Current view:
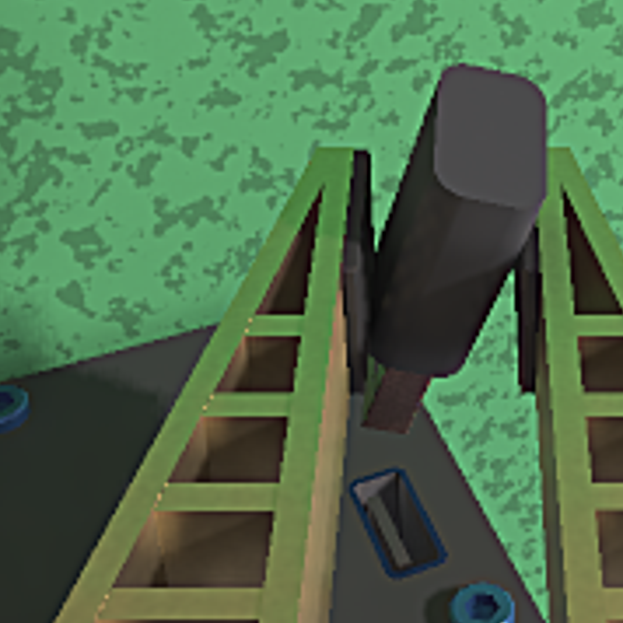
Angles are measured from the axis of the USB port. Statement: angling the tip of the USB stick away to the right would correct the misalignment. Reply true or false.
true
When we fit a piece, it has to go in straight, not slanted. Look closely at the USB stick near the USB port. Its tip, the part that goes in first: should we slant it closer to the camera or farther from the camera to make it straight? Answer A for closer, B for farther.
A
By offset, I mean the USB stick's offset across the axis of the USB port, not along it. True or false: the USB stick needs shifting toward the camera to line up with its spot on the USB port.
True
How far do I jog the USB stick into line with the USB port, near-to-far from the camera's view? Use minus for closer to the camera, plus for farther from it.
-2.7 mm
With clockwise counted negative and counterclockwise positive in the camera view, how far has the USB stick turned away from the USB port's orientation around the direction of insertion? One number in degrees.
-23°
